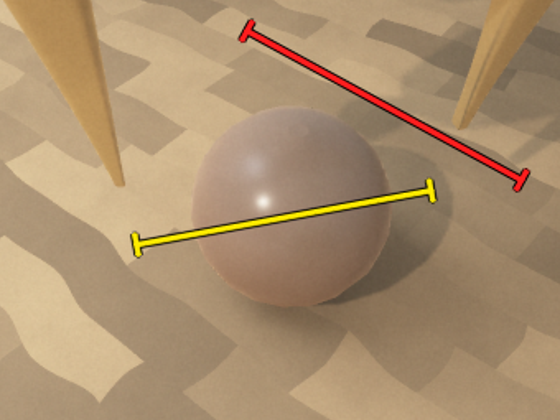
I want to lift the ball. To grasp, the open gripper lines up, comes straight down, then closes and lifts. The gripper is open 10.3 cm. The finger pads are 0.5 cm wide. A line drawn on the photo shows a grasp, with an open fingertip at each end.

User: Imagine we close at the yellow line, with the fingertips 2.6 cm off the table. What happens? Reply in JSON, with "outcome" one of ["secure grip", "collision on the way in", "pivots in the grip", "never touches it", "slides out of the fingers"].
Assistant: {"outcome": "secure grip"}
